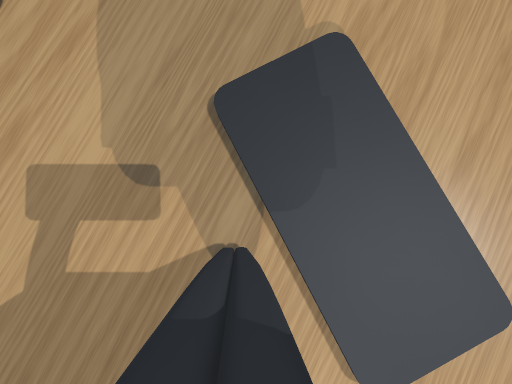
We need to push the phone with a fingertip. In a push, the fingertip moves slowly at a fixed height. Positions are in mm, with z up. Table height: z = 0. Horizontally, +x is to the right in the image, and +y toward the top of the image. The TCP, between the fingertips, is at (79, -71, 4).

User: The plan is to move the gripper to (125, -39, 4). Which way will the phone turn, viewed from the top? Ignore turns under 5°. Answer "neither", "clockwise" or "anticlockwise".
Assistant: clockwise
